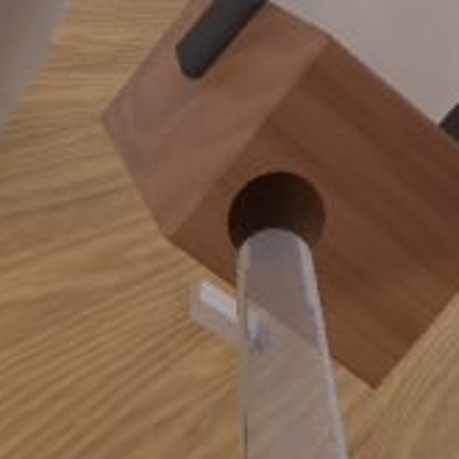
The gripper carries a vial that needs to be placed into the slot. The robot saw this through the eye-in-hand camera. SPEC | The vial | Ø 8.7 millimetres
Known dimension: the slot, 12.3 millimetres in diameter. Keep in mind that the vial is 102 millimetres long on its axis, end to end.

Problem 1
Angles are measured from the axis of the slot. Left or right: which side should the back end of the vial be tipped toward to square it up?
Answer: Right
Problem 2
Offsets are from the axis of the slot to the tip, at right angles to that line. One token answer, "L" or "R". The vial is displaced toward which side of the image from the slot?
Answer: L
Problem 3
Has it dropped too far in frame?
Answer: Yes
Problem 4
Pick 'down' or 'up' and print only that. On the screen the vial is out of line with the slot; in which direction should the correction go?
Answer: up
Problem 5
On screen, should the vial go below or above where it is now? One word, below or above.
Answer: above
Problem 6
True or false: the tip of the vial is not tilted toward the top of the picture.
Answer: False
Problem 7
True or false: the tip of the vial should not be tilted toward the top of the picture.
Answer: True
